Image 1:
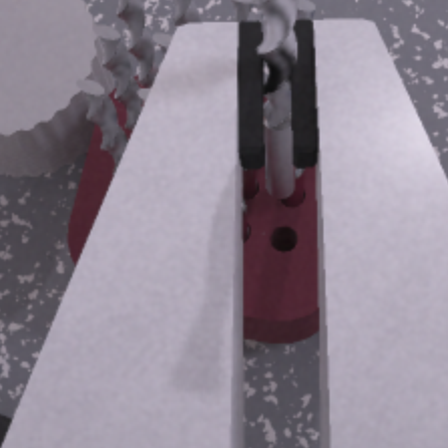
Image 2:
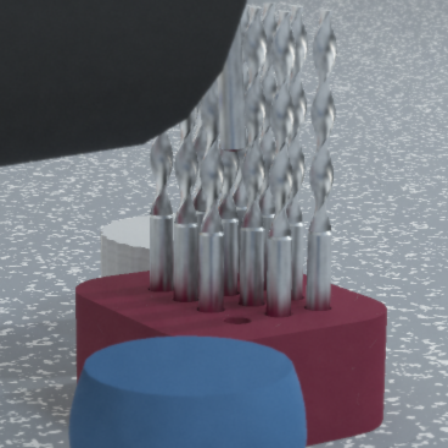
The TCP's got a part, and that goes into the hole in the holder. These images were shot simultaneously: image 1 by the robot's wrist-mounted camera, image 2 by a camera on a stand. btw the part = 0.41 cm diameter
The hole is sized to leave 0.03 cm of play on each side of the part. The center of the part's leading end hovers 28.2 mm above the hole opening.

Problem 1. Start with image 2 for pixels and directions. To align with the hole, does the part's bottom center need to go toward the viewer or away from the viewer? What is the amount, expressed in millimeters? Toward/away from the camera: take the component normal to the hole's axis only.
Away, 1 mm
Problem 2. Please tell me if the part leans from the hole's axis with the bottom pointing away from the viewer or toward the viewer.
Away
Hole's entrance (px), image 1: (283,238)
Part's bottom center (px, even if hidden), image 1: (280,185)
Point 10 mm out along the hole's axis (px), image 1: (283,219)
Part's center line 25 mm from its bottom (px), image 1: (278,126)
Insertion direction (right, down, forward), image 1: [0.07, 0.49, 0.87]
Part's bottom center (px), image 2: (233,149)
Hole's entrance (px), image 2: (237,320)
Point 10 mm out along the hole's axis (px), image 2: (238,260)
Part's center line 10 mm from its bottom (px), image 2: (230,86)
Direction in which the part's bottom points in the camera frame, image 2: [0.03, 0.95, 0.31]
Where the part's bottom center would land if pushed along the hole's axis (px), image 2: (231,321)
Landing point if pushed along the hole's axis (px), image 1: (282,244)
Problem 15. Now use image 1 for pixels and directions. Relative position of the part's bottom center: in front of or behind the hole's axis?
In front
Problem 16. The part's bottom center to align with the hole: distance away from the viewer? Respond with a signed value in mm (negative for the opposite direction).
1
